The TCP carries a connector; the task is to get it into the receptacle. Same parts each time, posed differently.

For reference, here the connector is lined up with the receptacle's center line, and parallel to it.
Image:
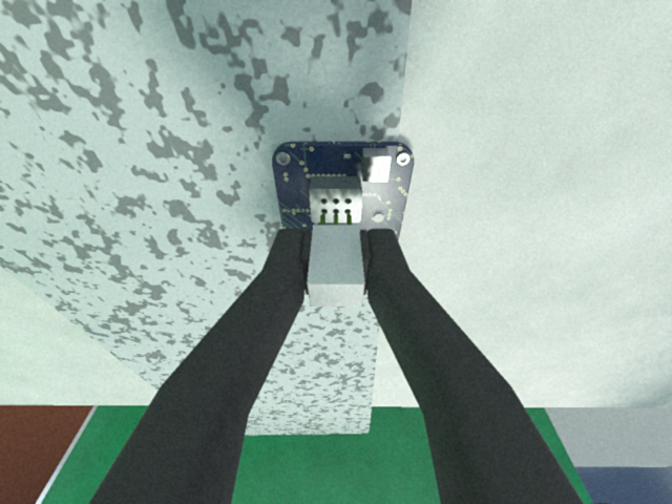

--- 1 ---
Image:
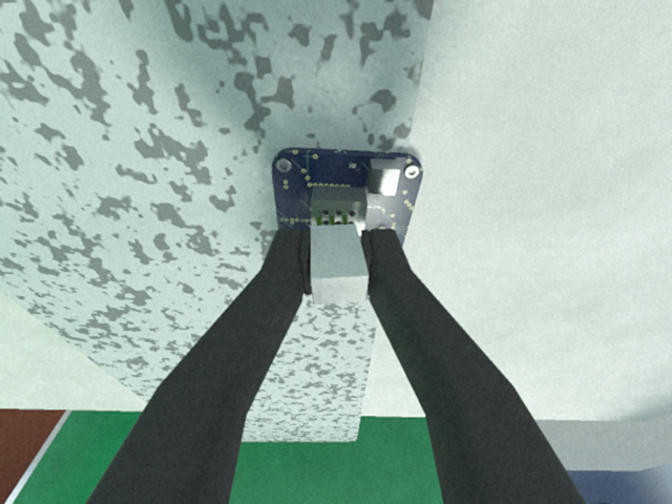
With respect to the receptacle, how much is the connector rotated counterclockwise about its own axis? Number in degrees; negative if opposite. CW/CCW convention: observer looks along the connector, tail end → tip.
3

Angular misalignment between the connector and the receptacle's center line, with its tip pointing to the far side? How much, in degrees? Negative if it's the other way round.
5

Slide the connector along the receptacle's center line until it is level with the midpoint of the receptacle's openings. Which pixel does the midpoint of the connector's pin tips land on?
(331, 222)

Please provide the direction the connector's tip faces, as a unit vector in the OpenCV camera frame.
[-0.07, -0.61, 0.79]

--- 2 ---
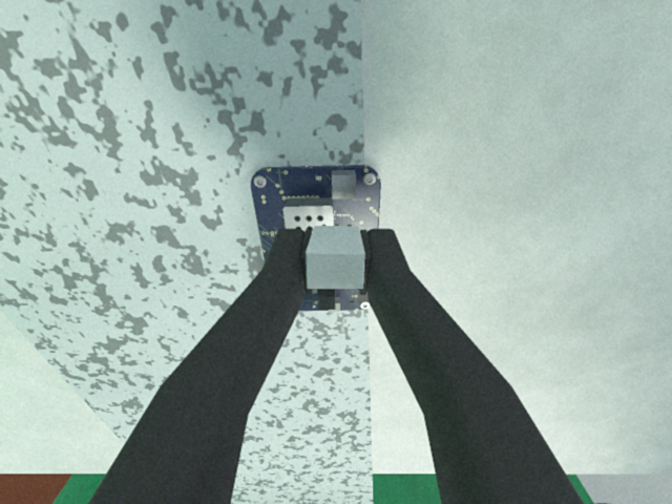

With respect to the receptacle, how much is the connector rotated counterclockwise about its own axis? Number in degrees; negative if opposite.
-2

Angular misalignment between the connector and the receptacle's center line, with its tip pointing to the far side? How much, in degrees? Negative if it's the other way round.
9

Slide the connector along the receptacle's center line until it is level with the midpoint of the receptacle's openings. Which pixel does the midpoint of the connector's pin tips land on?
(336, 221)

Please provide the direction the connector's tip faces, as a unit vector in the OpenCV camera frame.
[0.01, -0.36, 0.93]

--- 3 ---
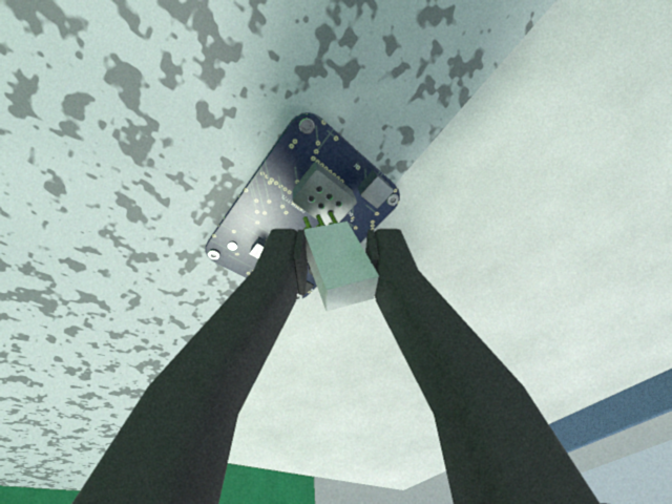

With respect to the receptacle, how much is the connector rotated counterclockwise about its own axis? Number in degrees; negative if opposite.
41

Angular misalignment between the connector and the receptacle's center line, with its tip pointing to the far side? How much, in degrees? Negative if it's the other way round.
-11

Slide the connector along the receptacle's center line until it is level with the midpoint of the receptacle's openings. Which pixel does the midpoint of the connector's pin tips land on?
(317, 212)

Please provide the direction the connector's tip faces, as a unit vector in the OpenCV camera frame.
[-0.32, -0.67, 0.67]

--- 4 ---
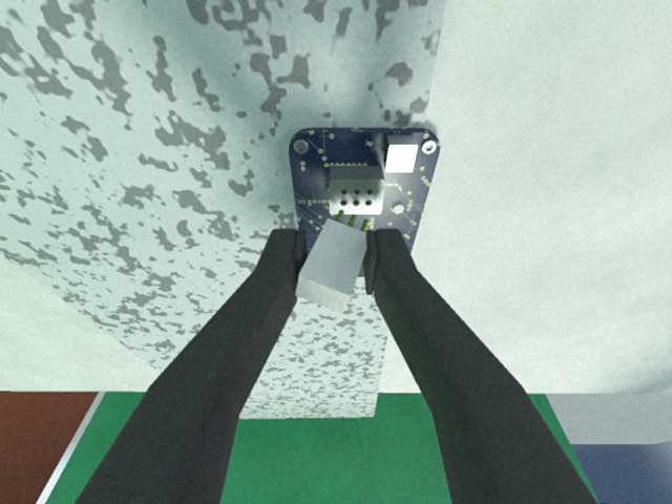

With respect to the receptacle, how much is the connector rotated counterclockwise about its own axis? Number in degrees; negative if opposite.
-13

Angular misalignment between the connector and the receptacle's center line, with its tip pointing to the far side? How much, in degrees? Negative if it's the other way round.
2

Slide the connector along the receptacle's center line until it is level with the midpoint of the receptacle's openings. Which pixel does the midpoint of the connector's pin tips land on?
(351, 207)

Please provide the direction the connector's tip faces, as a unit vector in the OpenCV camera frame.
[0.29, -0.68, 0.67]

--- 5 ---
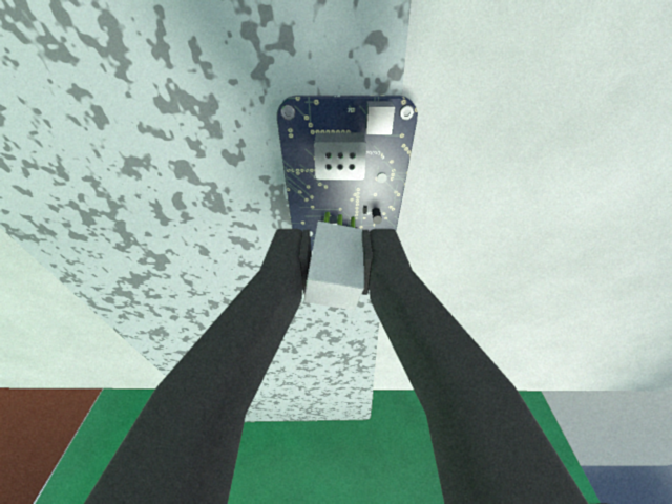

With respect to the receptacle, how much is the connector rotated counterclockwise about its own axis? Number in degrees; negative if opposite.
-11

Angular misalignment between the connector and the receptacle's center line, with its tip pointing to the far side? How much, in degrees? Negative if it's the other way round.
0

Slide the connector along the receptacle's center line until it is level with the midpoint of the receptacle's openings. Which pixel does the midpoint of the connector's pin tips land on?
(338, 189)

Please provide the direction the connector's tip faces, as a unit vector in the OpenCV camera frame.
[0.06, -0.68, 0.73]

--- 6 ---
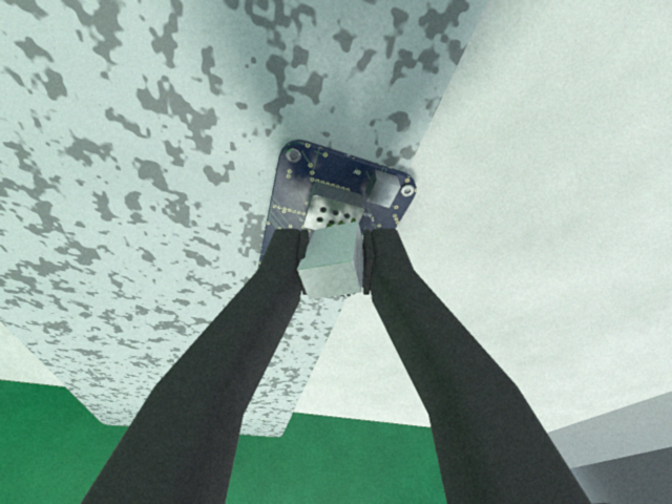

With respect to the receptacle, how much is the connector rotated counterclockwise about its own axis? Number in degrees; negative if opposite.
34

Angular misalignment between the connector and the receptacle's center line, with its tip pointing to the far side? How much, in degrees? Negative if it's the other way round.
14

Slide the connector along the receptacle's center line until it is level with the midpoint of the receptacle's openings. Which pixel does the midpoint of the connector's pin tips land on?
(342, 220)

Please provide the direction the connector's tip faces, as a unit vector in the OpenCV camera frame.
[0.12, -0.48, 0.87]

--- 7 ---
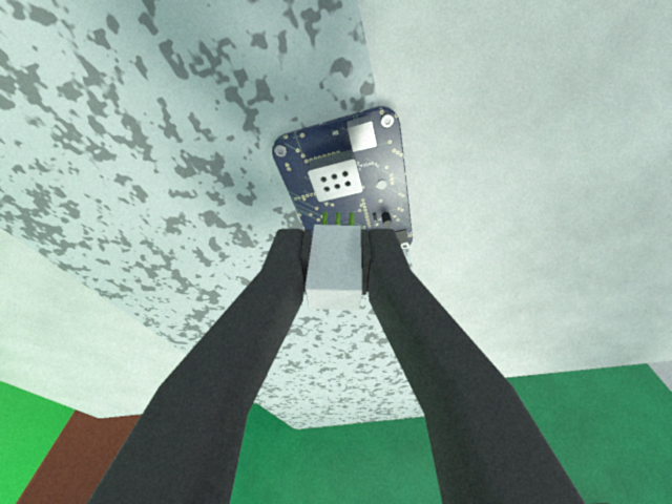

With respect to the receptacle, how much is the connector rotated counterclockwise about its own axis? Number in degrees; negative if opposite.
-15

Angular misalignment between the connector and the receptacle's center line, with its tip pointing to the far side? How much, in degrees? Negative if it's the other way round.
-5

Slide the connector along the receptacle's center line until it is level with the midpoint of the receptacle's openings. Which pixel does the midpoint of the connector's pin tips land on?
(338, 185)

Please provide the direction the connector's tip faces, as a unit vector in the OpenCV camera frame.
[0.04, -0.74, 0.67]
